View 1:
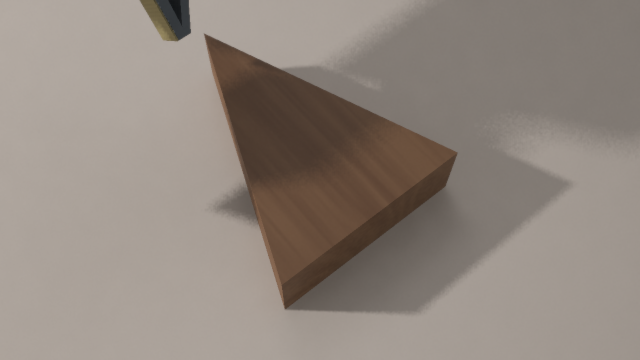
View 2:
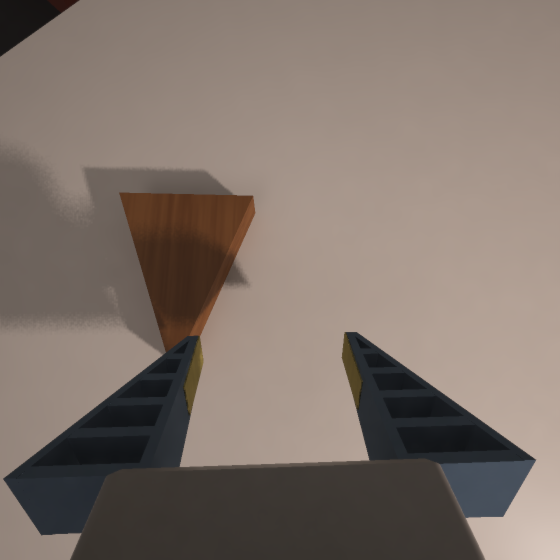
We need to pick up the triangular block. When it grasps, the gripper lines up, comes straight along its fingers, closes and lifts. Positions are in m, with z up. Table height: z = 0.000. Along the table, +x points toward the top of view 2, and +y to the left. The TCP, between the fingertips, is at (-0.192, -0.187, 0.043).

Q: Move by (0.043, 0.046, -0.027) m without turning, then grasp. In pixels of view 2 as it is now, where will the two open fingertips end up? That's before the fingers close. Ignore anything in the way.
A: (129, 266) and (244, 263)

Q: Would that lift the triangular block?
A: Yes.
